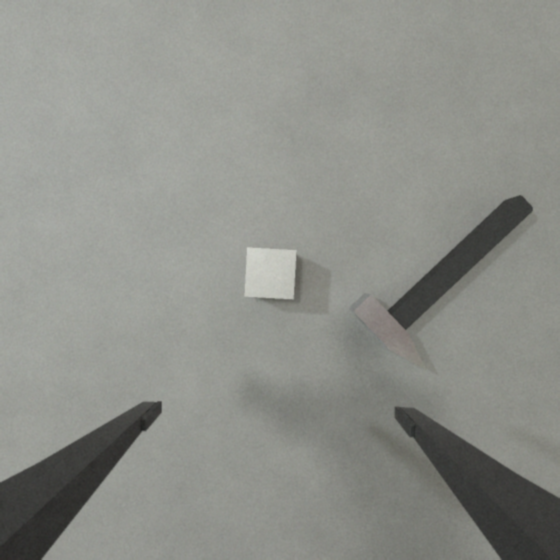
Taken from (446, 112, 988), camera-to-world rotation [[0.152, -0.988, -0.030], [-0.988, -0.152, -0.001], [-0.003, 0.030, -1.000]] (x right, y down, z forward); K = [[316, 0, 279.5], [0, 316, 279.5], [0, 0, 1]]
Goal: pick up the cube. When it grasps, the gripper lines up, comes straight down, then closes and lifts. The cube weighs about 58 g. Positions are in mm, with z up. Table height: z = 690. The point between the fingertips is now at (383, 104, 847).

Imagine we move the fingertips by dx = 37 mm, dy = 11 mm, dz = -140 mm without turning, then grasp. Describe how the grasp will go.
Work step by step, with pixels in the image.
Open fingertips: (215, 297) and (332, 299)
Their height above the table: 17 mm
Way in: clear.
The fingers overlap it by 23 mm from their tips.
They only catch its edge, so the first finger pushes it aside.
Answer: A finger catches its edge, and pushes it aside.
